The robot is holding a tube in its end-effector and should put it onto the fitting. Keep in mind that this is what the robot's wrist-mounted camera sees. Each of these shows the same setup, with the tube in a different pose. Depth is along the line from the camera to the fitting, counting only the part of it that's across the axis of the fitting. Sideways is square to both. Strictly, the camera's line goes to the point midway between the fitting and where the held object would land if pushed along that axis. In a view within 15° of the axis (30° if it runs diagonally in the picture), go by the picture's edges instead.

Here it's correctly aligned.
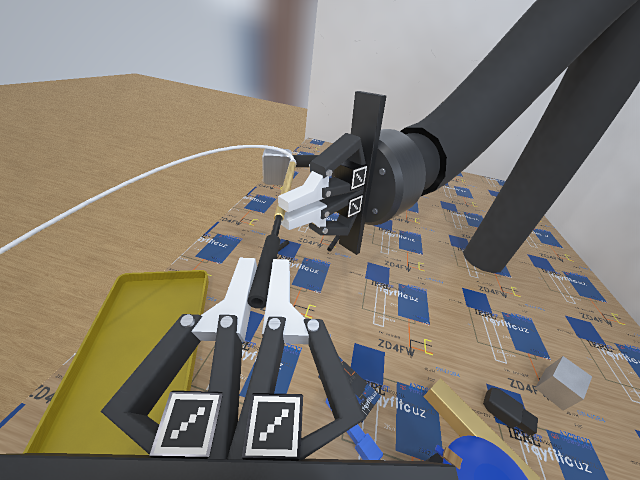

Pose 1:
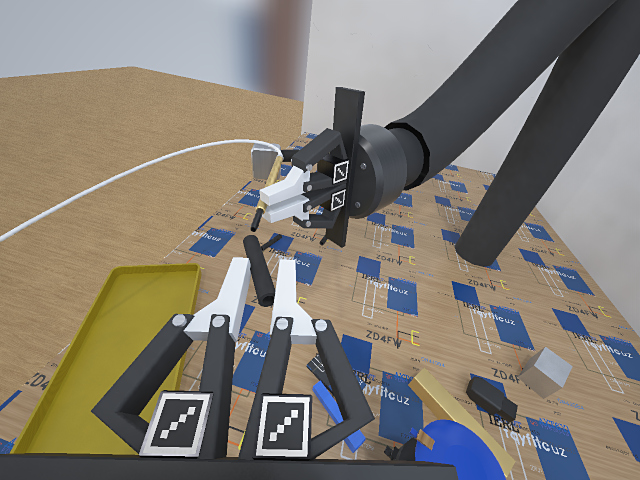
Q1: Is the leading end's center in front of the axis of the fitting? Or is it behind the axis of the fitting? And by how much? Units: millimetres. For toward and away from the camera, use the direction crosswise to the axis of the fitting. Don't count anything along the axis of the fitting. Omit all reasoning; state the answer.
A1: in front, 1.2 mm
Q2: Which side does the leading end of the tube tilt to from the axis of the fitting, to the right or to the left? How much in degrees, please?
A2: left, 20 deg
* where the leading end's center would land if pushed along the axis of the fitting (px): [255, 228]

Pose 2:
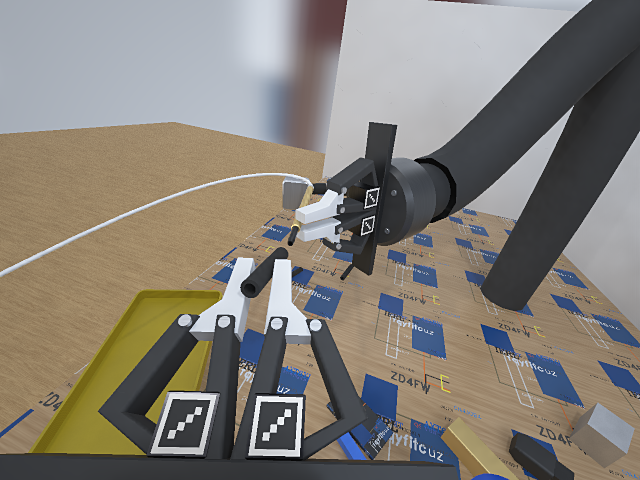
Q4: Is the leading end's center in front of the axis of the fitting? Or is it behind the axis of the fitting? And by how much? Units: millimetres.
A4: behind, 1.6 mm
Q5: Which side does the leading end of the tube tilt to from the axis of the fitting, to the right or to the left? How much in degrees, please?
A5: right, 8 deg
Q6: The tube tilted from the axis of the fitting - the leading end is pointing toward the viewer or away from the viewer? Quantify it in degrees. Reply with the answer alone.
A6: away, 8 deg
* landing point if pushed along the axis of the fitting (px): [285, 244]

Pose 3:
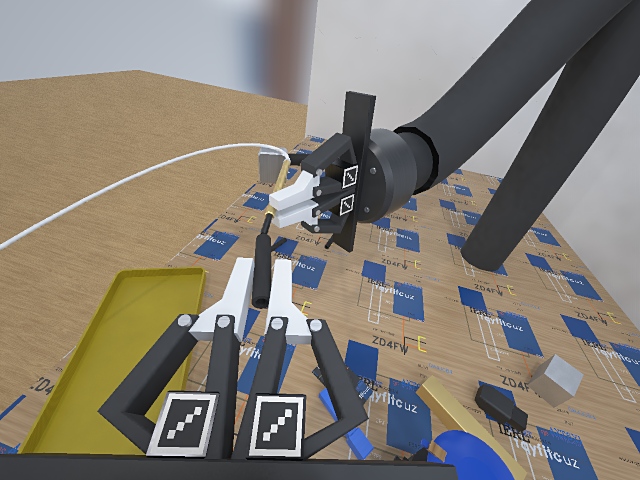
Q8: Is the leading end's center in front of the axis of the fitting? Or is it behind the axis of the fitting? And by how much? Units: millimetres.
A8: in front, 2.6 mm
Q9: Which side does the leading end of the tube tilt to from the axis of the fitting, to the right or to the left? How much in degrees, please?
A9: left, 9 deg
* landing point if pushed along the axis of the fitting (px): [265, 232]

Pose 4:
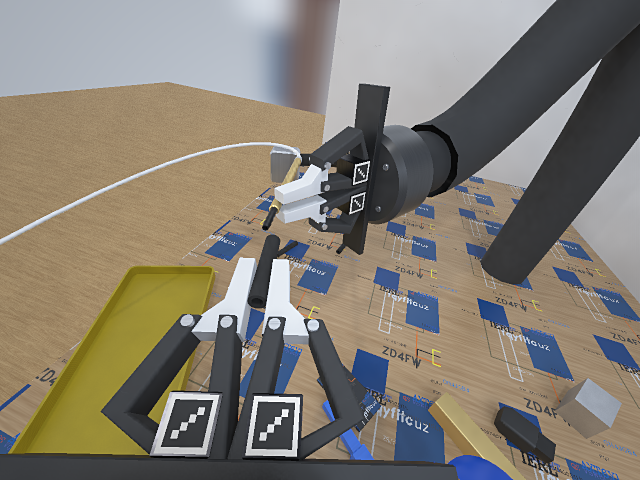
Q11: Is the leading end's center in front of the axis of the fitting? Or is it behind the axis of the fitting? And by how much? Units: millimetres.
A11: behind, 4.0 mm
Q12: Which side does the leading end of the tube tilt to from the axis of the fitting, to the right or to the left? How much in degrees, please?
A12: left, 5 deg
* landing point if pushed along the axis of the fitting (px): [274, 238]

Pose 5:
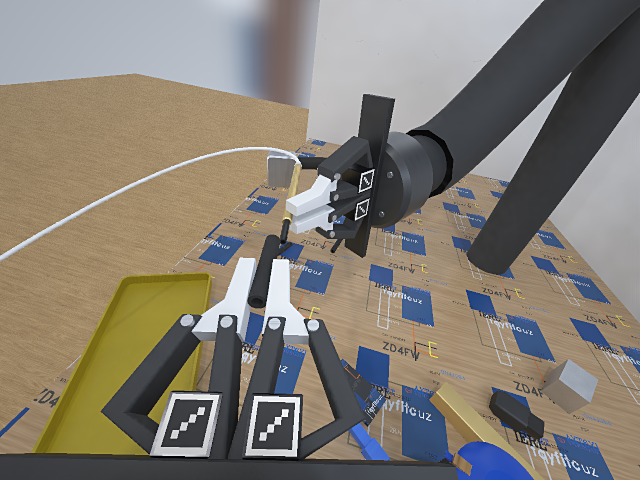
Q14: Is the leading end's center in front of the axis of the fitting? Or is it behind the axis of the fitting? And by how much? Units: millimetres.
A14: 0.0 mm
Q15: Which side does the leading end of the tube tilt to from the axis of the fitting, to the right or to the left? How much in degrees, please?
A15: 0 deg
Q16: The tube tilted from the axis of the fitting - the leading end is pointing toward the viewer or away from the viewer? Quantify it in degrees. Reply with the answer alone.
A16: 0 deg
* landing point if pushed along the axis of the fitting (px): [273, 239]

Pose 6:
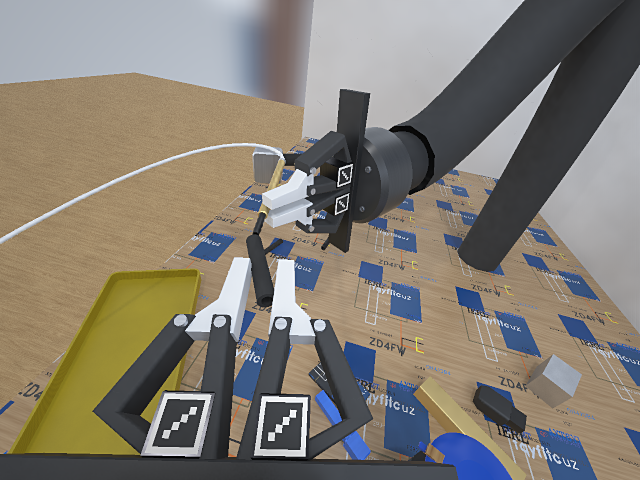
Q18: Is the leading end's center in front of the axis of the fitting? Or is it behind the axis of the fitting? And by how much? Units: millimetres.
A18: behind, 0.1 mm
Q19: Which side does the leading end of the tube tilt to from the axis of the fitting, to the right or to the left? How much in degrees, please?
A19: left, 18 deg
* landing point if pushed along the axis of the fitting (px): [255, 234]

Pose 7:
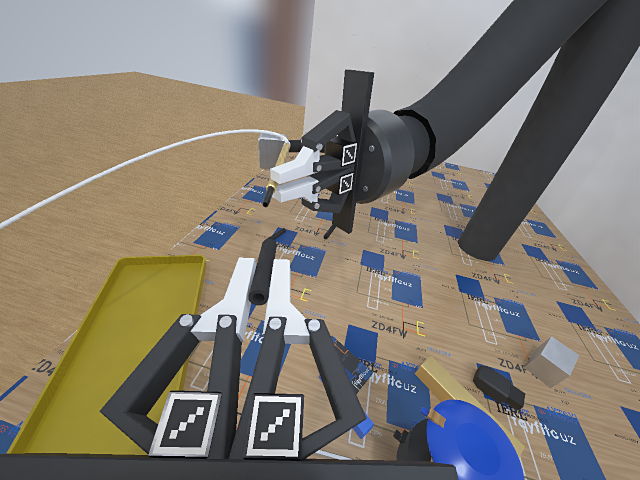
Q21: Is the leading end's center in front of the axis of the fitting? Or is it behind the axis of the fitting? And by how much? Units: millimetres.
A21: behind, 12.1 mm
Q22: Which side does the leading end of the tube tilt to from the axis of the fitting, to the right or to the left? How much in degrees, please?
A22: left, 1 deg
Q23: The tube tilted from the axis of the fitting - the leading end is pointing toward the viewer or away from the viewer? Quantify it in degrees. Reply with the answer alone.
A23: away, 8 deg
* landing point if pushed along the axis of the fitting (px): [274, 225]
